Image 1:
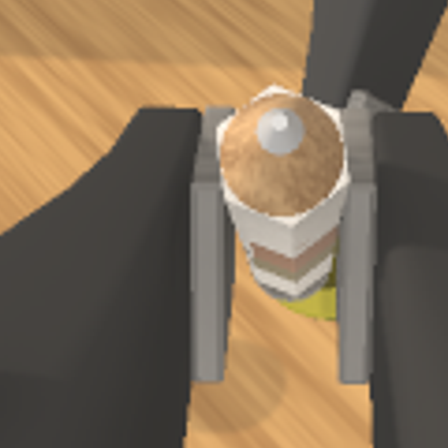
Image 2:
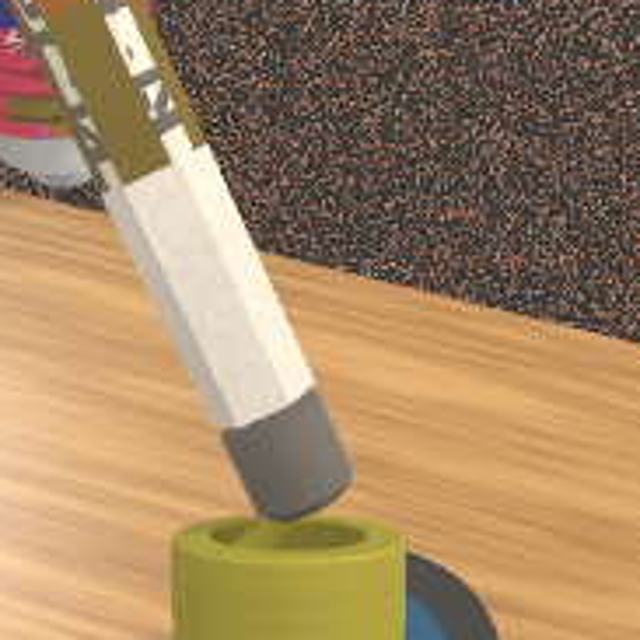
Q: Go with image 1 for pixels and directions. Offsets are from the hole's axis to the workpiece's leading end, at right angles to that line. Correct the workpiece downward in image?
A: No

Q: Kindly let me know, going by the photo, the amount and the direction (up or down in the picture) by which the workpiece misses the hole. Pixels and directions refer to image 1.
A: Down, 4.2 mm

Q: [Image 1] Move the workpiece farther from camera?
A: No

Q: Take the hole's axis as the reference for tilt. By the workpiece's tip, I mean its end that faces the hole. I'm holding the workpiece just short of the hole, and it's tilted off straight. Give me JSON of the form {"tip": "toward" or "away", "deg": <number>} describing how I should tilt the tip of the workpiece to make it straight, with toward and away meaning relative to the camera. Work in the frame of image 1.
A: {"tip": "toward", "deg": 25.3}

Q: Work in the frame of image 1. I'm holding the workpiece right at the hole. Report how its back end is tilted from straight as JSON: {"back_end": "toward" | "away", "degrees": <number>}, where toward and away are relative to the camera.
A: {"back_end": "toward", "degrees": 25.3}

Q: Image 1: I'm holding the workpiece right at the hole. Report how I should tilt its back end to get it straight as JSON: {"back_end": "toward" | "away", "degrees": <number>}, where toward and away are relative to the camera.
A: {"back_end": "away", "degrees": 25.3}
